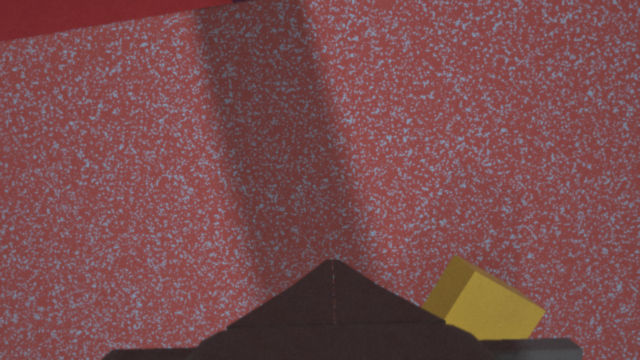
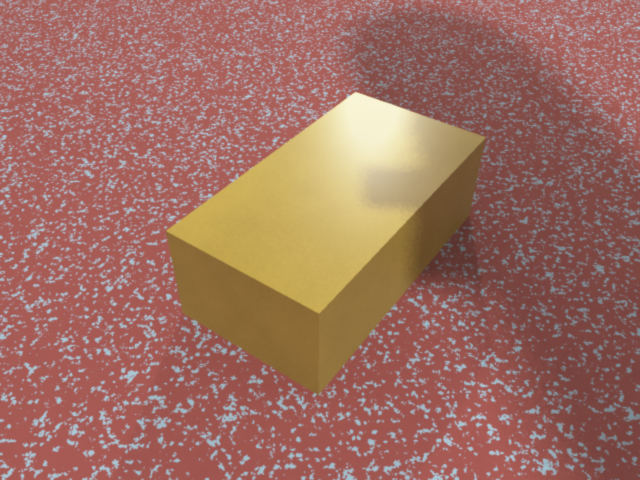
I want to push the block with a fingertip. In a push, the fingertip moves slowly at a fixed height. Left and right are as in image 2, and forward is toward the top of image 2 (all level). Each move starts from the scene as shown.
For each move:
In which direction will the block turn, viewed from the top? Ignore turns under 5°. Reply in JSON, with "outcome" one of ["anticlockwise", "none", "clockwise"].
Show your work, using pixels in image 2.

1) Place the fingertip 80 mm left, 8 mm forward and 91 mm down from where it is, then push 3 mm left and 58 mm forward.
Center of mass: (339, 222)
Path: (359, 456) to (342, 291)
The line of the push goes through the center of mass.
The fingertip meets that side 52° from head-on, so it slides along it, and the force ends up left of the center of mass.
That turns it clockwise.
Answer: {"outcome": "clockwise"}

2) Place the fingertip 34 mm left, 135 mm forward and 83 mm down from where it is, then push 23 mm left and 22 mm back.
Center of mass: (339, 222)
Path: (460, 151) to (409, 184)
Looking along the push, its line passes 2 mm right of the center of mass.
That leaves almost no lever to turn it.
Answer: {"outcome": "none"}

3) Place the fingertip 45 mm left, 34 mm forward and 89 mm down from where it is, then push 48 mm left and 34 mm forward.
Center of mass: (339, 222)
Path: (477, 370) to (310, 283)
Looking along the push, its line passes 20 mm left of the center of mass.
Pushing on the left turns it clockwise.
Answer: {"outcome": "clockwise"}
